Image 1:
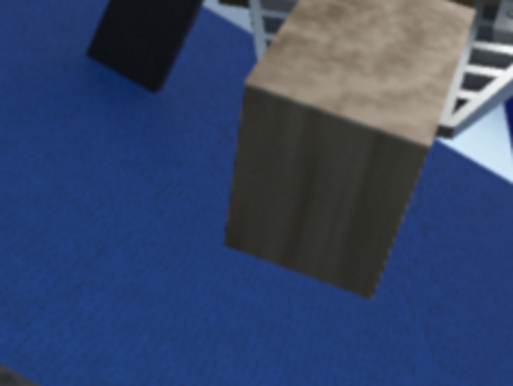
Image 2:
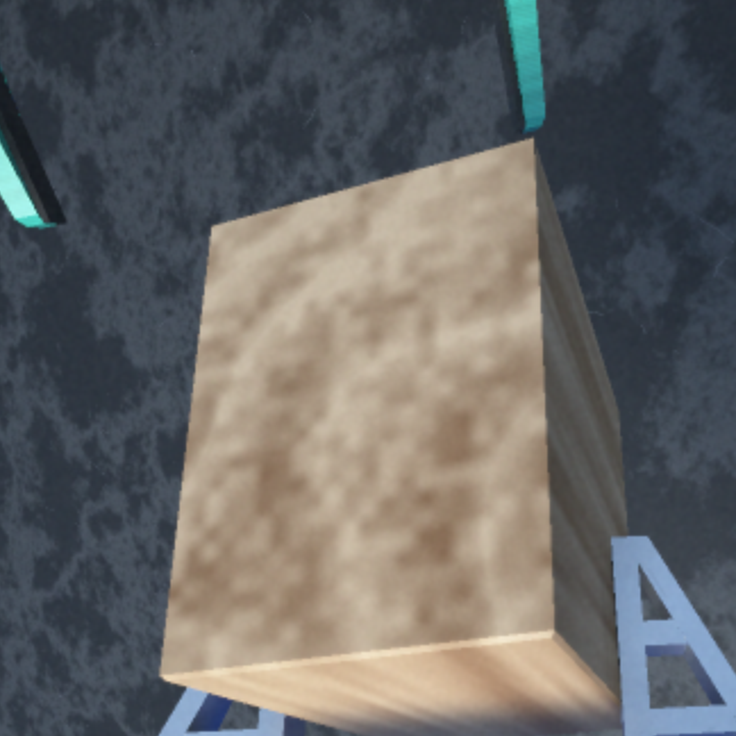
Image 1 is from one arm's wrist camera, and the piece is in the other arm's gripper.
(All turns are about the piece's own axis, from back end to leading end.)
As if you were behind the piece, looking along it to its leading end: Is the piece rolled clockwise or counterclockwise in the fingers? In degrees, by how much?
11° counterclockwise
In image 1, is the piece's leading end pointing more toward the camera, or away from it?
Toward
